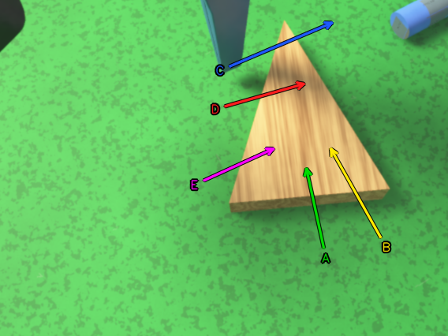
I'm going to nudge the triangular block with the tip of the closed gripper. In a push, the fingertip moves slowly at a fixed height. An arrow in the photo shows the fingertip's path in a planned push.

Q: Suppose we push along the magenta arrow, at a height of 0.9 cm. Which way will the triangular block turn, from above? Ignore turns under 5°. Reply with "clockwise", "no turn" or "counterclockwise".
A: counterclockwise
